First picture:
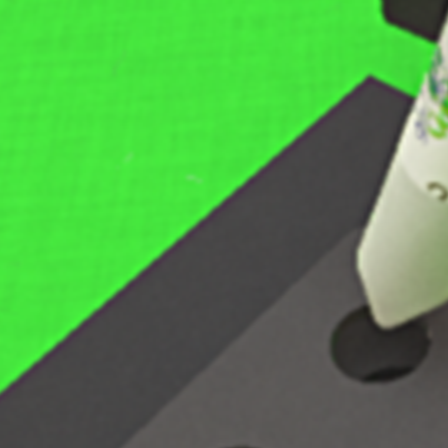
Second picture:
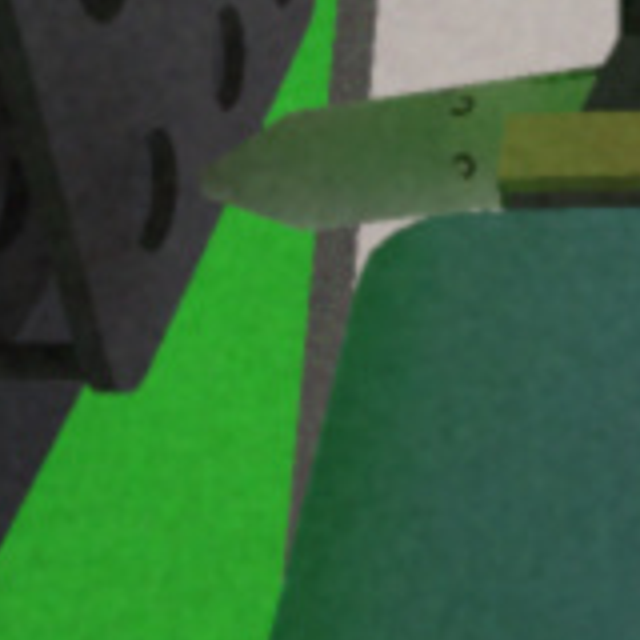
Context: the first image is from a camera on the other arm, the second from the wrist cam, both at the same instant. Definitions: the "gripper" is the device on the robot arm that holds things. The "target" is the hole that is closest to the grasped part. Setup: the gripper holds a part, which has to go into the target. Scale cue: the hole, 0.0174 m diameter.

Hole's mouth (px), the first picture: [380, 341]
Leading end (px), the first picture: [386, 317]
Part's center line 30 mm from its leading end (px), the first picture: [435, 205]
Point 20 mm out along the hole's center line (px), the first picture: [363, 268]
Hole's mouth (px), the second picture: [155, 190]
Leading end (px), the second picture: [209, 183]
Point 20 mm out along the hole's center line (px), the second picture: [305, 192]
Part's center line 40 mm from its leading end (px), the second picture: [477, 146]
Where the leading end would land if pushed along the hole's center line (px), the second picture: [150, 182]
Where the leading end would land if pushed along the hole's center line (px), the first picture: [392, 343]
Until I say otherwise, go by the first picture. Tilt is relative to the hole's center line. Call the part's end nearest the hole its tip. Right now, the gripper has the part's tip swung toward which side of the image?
Left
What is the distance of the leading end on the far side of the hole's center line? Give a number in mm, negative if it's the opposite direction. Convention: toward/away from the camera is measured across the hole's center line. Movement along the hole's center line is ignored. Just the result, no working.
-1.0
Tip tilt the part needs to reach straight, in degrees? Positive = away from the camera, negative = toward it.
-6.6°
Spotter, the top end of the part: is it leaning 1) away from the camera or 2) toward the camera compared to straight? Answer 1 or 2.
2
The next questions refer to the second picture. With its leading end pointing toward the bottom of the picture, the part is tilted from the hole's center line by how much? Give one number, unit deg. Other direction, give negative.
7.3
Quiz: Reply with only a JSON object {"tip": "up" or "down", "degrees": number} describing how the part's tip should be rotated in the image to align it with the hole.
{"tip": "up", "degrees": 7.3}
